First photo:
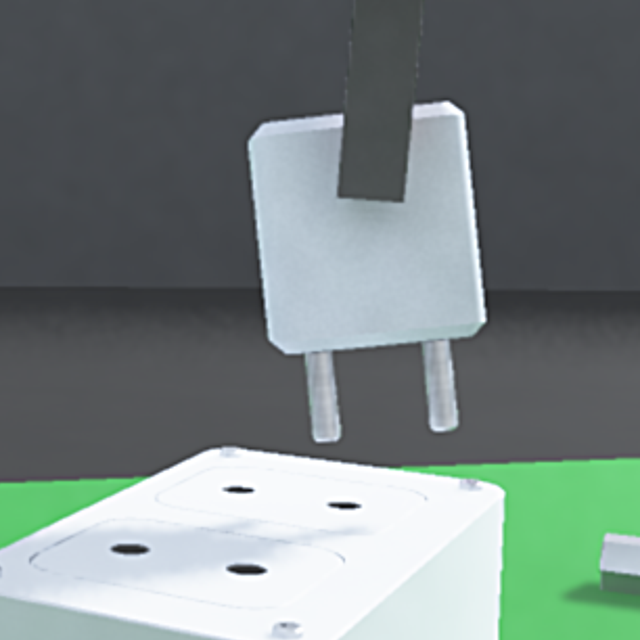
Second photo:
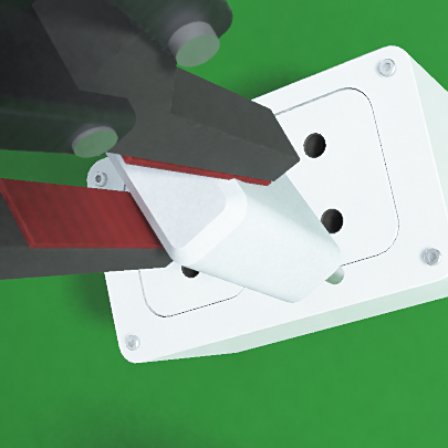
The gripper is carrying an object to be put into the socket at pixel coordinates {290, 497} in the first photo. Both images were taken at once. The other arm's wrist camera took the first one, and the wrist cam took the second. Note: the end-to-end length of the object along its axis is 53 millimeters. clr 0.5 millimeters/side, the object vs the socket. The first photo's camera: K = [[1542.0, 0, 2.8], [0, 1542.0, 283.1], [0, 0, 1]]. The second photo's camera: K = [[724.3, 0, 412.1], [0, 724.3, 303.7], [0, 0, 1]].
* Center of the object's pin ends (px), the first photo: (385, 434)
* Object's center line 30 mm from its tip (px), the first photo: (366, 253)
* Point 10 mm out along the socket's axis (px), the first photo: (291, 440)
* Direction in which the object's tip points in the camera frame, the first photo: [0.11, 0.99, 0.00]
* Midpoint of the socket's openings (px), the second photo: (323, 183)
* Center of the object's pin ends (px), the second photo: (313, 243)
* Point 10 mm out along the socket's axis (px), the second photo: (303, 176)
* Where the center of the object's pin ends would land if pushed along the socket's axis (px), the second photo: (338, 247)
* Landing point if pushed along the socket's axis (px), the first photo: (383, 510)

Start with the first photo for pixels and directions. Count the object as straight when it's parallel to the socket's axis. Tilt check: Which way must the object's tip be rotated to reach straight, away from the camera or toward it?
The tip must be rotated 6° away from the camera.

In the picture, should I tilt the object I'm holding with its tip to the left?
Yes

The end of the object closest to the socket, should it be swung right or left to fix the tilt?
It should be swung left.

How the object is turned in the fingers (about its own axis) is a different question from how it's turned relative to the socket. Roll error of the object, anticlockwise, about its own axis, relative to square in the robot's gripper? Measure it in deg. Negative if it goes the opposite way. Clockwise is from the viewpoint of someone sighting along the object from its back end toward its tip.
9

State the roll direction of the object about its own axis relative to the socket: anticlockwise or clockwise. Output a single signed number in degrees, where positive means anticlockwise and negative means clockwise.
26

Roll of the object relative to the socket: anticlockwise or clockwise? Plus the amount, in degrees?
Anticlockwise, 26 degrees

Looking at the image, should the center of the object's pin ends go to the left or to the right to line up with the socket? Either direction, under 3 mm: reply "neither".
Left

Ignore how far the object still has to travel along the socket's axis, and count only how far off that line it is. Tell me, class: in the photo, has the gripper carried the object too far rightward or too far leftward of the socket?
It has carried it too far rightward.

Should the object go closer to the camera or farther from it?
Farther

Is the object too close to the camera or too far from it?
Too close

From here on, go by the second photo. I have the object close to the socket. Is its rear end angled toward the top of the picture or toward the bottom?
Top

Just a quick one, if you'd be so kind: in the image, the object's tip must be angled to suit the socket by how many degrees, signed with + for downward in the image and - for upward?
-9°

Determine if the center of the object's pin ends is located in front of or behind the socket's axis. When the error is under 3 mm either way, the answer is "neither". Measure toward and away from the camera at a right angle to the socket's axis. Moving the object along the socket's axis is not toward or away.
In front

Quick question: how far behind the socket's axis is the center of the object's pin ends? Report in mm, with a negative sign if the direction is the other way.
-8.2
